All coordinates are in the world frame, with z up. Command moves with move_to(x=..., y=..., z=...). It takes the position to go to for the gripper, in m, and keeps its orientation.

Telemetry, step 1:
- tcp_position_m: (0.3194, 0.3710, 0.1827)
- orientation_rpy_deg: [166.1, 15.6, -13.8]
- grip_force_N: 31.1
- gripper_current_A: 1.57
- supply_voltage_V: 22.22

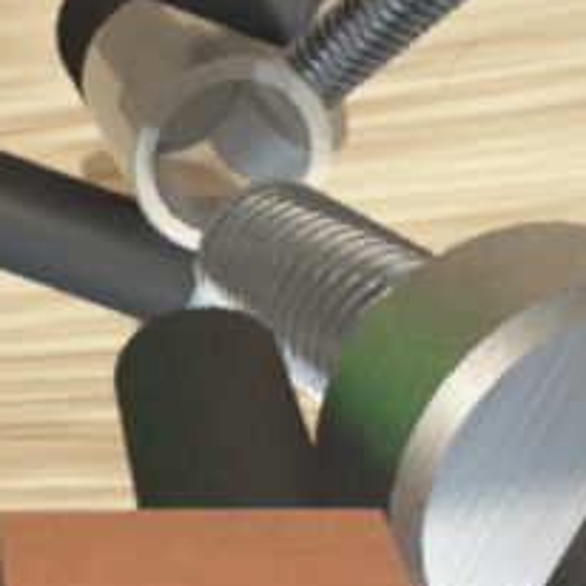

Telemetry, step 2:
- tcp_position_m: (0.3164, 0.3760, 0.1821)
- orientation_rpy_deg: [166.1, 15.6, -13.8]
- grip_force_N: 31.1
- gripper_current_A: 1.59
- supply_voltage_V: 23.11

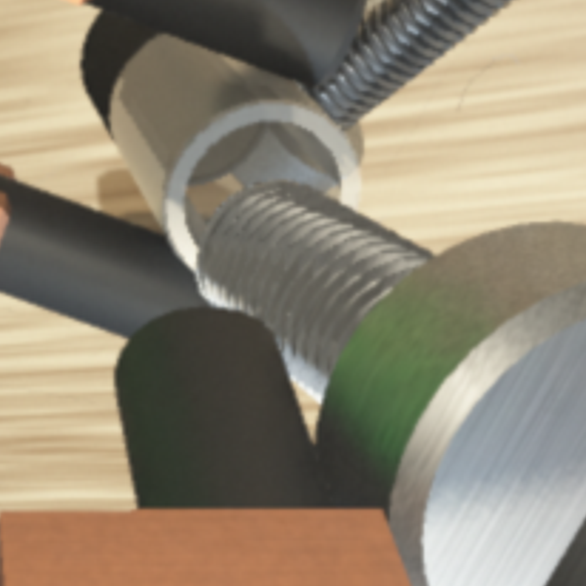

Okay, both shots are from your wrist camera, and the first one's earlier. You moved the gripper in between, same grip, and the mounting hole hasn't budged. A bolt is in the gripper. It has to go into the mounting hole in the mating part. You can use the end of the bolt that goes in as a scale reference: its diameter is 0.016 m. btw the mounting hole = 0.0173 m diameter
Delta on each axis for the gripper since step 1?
(-0.0030, 0.0050, -0.0006)
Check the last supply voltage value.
23.11 V
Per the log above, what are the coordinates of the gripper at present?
(0.3164, 0.3760, 0.1821)
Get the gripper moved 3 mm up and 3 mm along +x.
move_to(x=0.3194, y=0.3760, z=0.1851)
